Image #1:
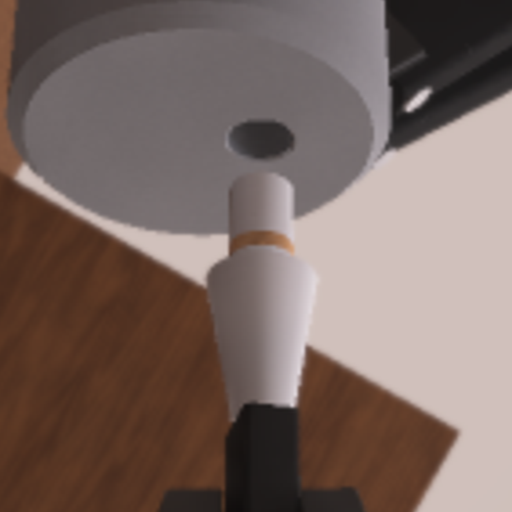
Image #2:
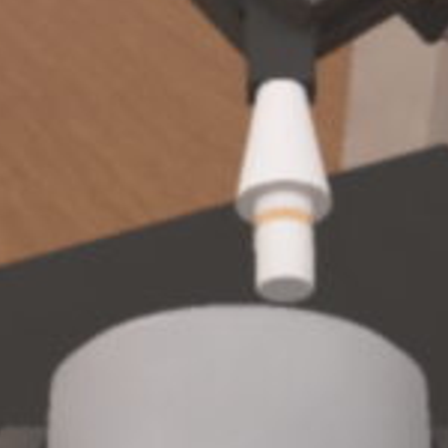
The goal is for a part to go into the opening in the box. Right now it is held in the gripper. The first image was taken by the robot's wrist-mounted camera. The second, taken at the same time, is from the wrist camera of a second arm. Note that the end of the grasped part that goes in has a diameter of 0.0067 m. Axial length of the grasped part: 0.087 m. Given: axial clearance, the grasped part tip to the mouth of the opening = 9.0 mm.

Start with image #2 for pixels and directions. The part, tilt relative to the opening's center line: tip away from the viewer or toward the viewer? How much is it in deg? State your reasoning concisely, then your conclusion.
Tip at (285, 289)
30 mm back along its center line: (280, 80)
If it were straight, that would be at (281, 79)
The difference has a component of 0.7 px away from the viewer
At about 4.7 px/mm, that's 0.7 / 4.7 = 0.1 mm
Its back end leans asin(0.1 / 30) = 0° that way
=> 0°
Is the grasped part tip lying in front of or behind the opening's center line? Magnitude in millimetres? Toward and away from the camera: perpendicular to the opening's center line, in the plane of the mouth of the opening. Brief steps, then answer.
Image #2: tip at (285, 289), opening at (254, 356)
Image #1: tip at (261, 188), opening at (260, 141)
Let g be the gap along the axis, d the offset away from image #2's camera, and s the offset to the right in image #2
s ≈ 3.6 mm
In image #2 it looks 7.8 mm out along the axis: 0.91 g - 0.41 d + 0.01 s = 7.8
In image #1 it looks 0.0 mm across the axis (right is positive): -0.96 d + 0.28 s = 0.0
Solving: g = 9.0 mm, d = 1.1 mm
=> 1.1 mm behind
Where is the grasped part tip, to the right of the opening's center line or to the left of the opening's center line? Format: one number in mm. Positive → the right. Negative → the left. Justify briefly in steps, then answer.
Tip at (285, 289), opening at (254, 356)
Gap along the axis ≈ 9.0 mm
Pushed straight in, it lands at (286, 360)
Its miss has a component of 32.3 px to the right
Scale that way ≈ 8.91 px/mm
Offset = 32.3 / 8.91 = 3.6 mm
=> 3.6
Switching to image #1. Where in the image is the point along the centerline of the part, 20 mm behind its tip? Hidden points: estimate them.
(261, 353)
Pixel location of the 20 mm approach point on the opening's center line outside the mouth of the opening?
(261, 295)
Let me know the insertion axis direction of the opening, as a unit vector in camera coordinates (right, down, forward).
[-0.01, -0.86, 0.52]
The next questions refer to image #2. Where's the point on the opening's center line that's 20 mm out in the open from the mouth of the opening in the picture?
(253, 203)
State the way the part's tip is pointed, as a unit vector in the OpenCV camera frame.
[0.00, 0.87, -0.50]
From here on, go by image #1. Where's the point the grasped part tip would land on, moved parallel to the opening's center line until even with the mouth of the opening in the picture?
(260, 121)
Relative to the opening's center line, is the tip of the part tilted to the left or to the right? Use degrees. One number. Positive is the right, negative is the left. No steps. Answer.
0
